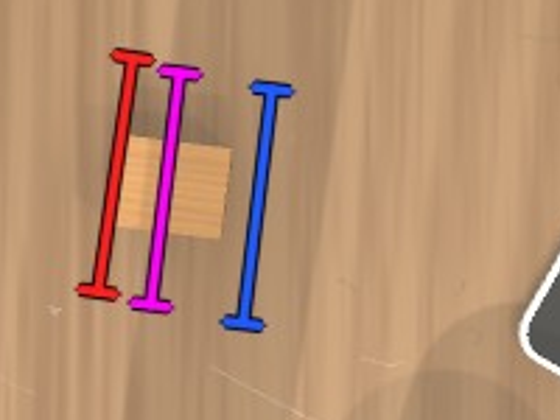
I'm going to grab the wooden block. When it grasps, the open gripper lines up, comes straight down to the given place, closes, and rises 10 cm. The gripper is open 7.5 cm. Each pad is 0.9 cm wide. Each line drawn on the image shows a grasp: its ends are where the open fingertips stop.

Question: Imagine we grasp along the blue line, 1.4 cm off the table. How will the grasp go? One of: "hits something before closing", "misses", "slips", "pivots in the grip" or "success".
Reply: misses
